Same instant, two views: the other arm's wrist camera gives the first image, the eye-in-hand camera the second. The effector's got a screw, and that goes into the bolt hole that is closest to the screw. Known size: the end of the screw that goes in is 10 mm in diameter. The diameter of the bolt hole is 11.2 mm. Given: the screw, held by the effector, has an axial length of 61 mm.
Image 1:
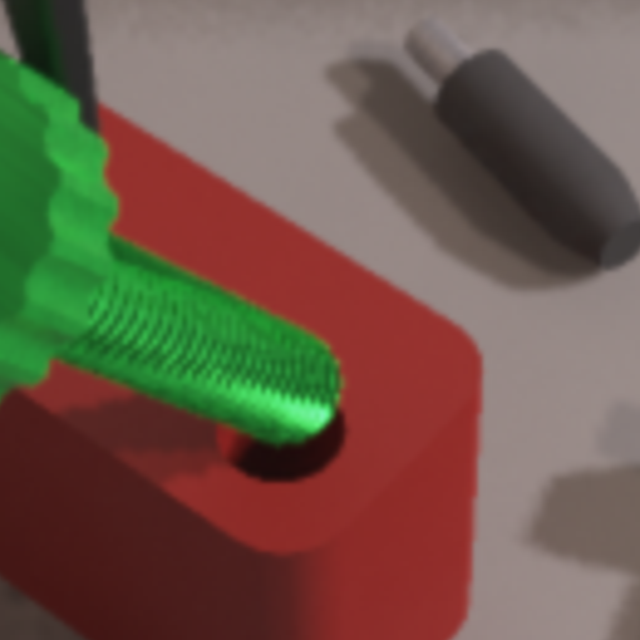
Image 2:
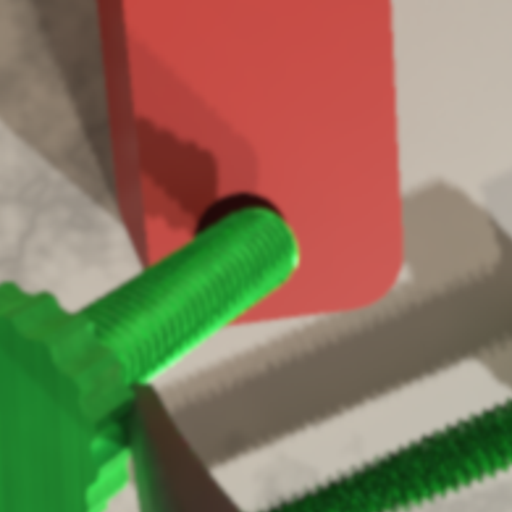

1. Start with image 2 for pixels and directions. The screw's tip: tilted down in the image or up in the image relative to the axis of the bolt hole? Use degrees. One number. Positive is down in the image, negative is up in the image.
-3
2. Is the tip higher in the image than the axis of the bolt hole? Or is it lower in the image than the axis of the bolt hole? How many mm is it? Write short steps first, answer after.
Tip at [259, 248], bolt hole at [240, 238]
Gap along the axis ≈ 4.9 mm
Pushed straight in, it lands at [251, 237]
Its miss has a component of 0.6 px up in the image
Scale that way ≈ 8.23 px/mm
Offset = 0.6 / 8.23 = 0.1 mm
So: 0.1 mm higher
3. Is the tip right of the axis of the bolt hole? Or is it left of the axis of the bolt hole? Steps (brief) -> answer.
Tip at [259, 248], bolt hole at [240, 238]
Gap along the axis ≈ 4.9 mm
Pushed straight in, it lands at [251, 237]
Its miss has a component of 11.0 px right
Scale that way ≈ 8.49 px/mm
Offset = 11.0 / 8.49 = 1.3 mm
So: Right
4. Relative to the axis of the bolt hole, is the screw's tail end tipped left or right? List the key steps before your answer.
Tip at [259, 248]
50 mm back along its center line: [42, 392]
If it were straight, that would be at [363, 399]
The difference has a component of 305.3 px left
At about 11.14 px/mm, that's 305.3 / 11.14 = 27.4 mm
Its tail end leans asin(27.4 / 50) = 33° that way, so its tip points right
So: Left
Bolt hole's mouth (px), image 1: [281, 430]
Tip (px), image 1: [290, 387]
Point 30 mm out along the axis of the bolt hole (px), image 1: [269, 199]
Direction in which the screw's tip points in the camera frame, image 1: [0.31, 0.20, 0.93]
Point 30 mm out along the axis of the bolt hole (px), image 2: [291, 314]
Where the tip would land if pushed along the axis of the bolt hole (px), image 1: [292, 421]
